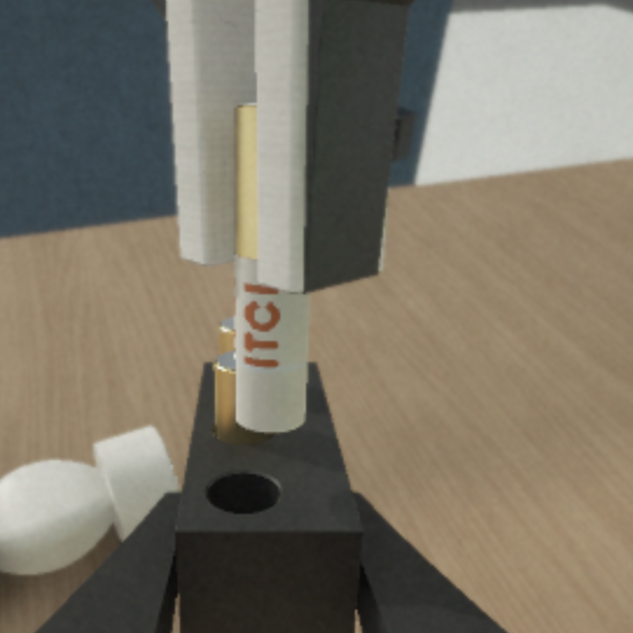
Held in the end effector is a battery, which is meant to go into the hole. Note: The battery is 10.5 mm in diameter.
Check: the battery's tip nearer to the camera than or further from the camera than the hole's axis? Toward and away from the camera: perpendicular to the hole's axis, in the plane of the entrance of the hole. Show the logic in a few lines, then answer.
Tip at (270, 419), hole at (243, 490)
Gap along the axis ≈ 10.6 mm
Pushed straight in, it lands at (269, 479)
Its miss has a component of 11.4 px further from the camera
Scale that way ≈ 3.6 px/mm
Offset = 11.4 / 3.6 = 3.2 mm
Answer: Further
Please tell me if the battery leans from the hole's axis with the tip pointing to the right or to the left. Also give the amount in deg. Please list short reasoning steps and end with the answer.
Tip at (270, 419)
10 mm back along its center line: (271, 356)
If it were straight, that would be at (271, 357)
The difference has a component of 0.3 px to the right
At about 6.89 px/mm, that's 0.3 / 6.89 = 0.0 mm
Its back end leans asin(0.0 / 10) = 0° that way
Answer: 0°
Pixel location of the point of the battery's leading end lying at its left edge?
(236, 418)
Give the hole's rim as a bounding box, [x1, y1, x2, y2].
[207, 471, 279, 511]
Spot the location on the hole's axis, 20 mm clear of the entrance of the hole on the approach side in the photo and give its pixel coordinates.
(243, 369)
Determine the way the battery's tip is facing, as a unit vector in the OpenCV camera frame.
[-0.01, 0.94, 0.34]
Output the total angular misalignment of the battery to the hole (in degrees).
2°
